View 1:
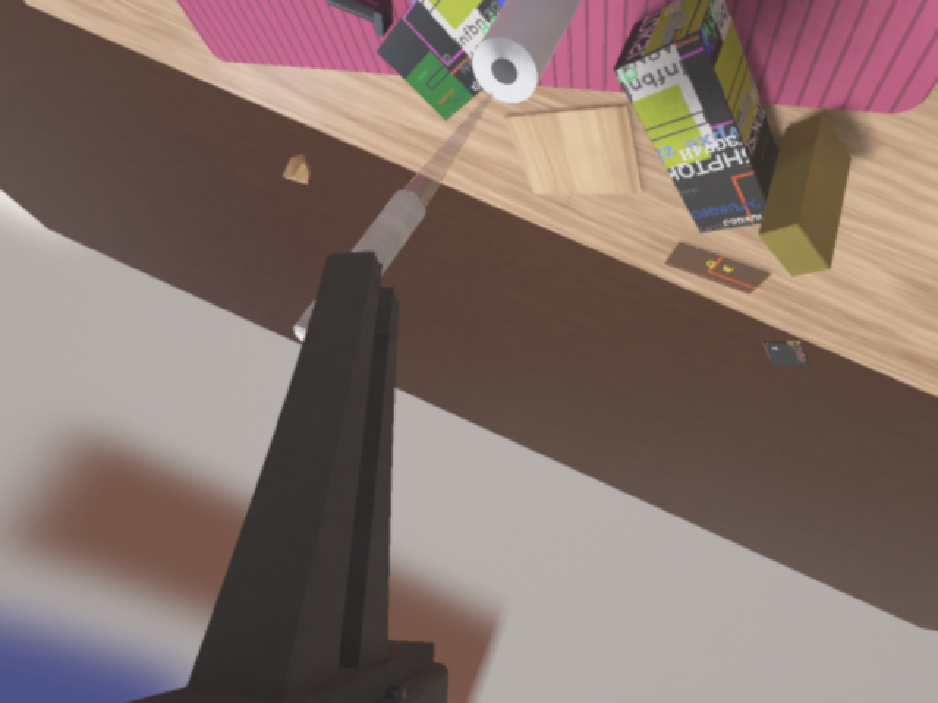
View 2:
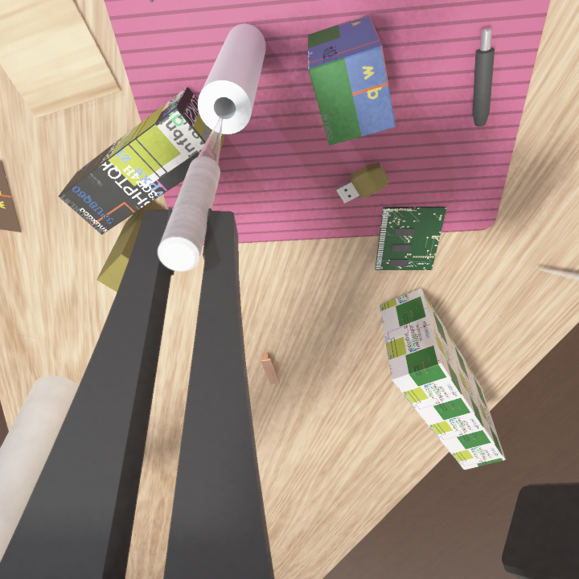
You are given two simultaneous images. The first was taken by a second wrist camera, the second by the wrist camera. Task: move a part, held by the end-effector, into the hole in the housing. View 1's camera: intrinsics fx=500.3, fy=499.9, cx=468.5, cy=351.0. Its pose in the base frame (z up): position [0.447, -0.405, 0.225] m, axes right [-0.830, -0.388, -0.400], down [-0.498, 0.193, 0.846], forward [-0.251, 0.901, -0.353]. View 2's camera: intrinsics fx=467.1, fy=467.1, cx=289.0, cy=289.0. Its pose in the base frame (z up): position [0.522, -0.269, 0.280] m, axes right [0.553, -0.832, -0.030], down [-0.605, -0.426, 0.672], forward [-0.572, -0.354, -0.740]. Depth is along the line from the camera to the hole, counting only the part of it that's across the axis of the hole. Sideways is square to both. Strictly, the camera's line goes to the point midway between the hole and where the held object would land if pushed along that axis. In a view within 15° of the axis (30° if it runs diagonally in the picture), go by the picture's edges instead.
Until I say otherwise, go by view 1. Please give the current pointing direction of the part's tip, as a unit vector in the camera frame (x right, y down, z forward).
[0.47, -0.80, 0.37]

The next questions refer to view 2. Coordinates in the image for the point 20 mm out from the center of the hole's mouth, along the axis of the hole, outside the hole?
[217, 128]

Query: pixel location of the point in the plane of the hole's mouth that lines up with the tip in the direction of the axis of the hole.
[224, 108]

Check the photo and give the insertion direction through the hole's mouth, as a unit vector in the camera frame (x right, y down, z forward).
[0.03, -0.67, 0.74]

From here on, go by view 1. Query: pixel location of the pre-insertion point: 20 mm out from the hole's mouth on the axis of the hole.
[479, 114]

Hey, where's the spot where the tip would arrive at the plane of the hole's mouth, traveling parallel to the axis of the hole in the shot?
[504, 71]

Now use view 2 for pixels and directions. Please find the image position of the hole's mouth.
[224, 108]

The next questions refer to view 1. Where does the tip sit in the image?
[491, 94]

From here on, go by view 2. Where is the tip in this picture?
[221, 118]

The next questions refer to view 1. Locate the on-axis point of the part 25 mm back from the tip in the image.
[452, 146]

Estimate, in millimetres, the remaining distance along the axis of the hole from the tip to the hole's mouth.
10.7 mm

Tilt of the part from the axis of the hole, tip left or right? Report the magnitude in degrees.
4.7° right

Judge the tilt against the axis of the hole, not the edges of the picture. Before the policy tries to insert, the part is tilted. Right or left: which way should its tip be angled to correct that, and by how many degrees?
Left, 4.7 degrees

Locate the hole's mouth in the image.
[504, 71]

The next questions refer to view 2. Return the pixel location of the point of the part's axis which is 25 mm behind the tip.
[213, 142]
